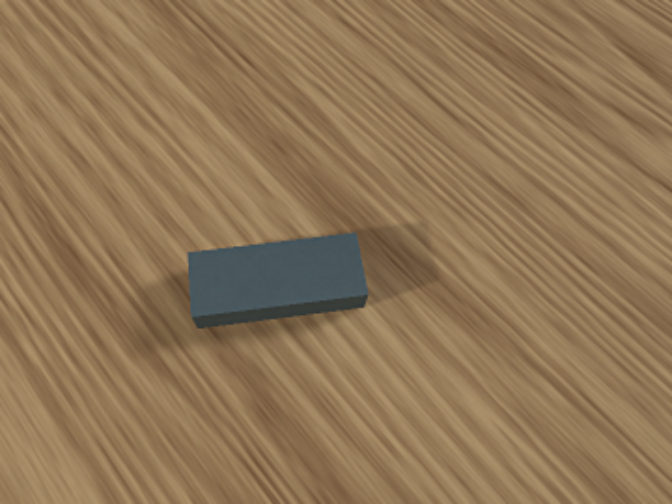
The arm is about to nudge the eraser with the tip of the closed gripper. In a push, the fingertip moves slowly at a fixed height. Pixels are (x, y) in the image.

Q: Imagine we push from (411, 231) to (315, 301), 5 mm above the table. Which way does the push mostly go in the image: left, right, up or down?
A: left

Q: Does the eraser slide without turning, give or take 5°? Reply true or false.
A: false
